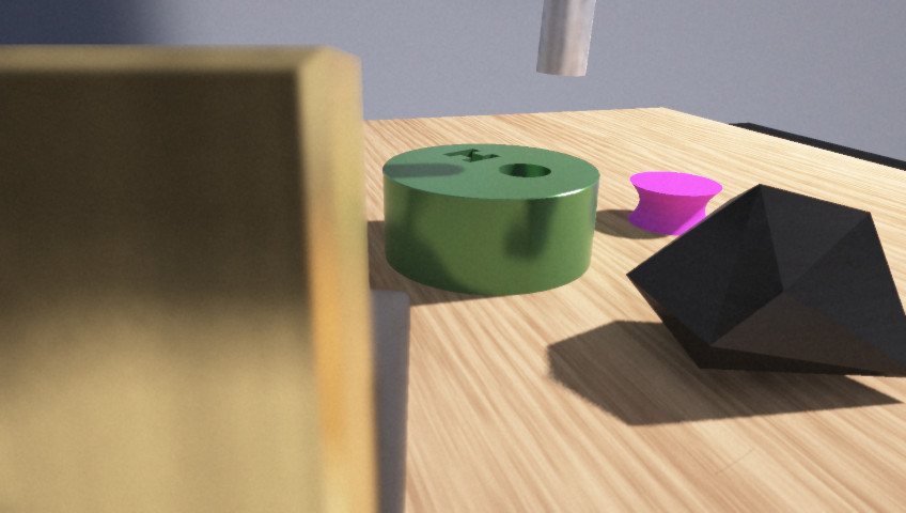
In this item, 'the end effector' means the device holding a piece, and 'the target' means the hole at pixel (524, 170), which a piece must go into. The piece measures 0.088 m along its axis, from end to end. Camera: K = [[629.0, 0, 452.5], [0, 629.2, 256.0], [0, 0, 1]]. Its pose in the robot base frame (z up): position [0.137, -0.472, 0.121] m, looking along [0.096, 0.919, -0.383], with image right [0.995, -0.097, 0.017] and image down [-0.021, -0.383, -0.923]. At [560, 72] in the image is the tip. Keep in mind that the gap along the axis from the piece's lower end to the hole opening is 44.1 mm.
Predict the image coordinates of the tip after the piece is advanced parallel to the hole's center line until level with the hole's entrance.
[553, 165]

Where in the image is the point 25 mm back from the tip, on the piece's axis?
[567, 15]

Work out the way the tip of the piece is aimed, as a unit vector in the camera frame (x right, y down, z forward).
[-0.06, 0.92, 0.38]

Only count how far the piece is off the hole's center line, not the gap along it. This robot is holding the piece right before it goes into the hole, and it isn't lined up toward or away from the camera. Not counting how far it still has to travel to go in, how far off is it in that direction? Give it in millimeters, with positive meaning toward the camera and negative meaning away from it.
-12.9 mm

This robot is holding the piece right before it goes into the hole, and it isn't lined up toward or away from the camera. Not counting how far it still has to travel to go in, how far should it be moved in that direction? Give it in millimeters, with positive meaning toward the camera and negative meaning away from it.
+12.9 mm

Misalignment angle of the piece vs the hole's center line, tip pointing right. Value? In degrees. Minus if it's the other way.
-3

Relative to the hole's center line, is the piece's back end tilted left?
no

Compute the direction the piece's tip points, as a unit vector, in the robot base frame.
[-0.04, 0.00, -1.00]

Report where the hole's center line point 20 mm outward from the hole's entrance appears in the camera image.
[526, 128]

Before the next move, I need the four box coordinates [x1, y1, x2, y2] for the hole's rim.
[497, 163, 551, 177]

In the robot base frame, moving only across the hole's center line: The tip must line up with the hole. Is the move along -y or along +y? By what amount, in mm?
-y, 9.3 mm

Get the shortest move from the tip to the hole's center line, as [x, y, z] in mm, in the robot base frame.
[-16.5, -9.3, 0.0]

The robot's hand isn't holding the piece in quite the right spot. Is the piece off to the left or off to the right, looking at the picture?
It's off to the right.

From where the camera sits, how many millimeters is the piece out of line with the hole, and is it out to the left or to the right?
13.8 mm, to the right

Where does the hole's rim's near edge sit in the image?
[523, 177]

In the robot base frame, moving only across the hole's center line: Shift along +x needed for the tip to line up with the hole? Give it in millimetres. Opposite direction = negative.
-16.5

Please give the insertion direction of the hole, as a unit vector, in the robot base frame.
[0.00, 0.00, -1.00]
